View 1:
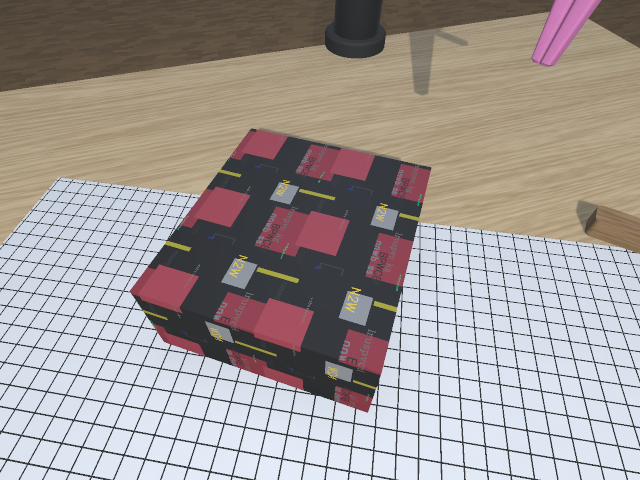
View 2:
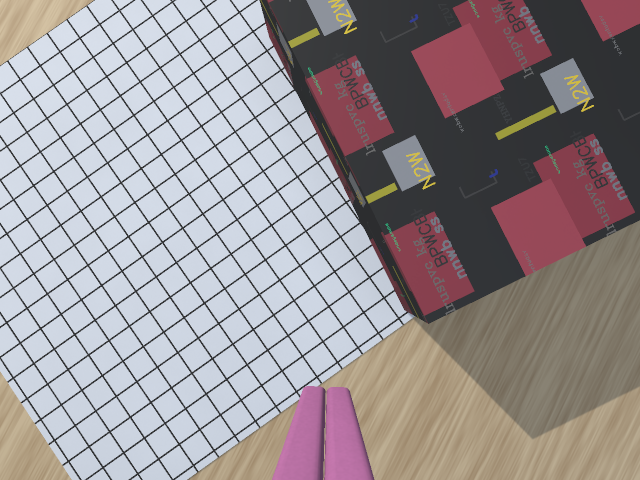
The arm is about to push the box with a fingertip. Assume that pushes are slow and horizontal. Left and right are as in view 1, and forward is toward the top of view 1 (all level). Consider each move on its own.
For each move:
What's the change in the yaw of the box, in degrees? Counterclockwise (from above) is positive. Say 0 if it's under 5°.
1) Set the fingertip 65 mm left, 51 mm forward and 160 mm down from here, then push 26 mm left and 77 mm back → -20
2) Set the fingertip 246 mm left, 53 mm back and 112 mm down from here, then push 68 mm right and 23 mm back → 21
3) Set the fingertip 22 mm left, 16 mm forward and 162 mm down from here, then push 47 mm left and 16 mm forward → 14
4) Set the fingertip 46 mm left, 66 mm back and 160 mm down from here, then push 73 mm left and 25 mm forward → 0
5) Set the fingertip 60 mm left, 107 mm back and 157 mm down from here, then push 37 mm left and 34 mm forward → 0
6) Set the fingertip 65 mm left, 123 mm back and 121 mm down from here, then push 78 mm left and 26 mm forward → -23
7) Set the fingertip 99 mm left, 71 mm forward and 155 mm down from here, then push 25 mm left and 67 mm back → 0
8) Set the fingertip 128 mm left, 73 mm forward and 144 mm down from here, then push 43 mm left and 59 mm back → 20
